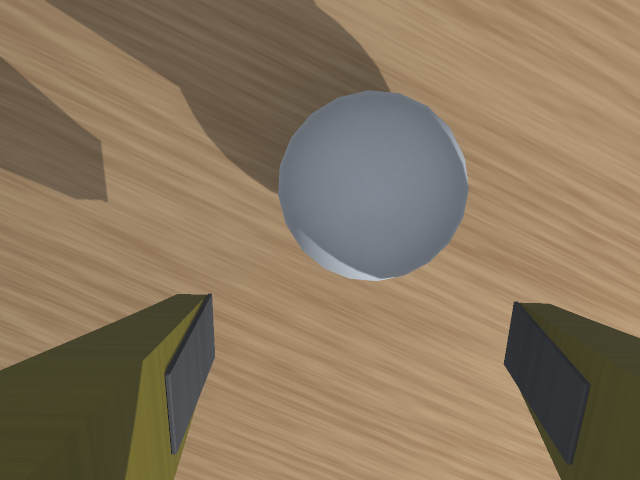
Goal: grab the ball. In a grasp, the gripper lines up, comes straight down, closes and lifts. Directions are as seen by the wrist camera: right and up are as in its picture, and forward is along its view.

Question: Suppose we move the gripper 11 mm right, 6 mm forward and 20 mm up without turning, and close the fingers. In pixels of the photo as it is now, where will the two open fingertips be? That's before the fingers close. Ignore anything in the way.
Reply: [263, 237] and [543, 245]

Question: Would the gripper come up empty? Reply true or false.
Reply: false

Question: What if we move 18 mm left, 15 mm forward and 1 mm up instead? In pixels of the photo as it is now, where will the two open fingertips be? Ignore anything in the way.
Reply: [155, 312] and [415, 318]

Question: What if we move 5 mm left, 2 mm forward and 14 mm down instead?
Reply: [195, 383] and [484, 391]

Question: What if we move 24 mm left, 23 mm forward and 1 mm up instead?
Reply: [147, 309] and [391, 315]
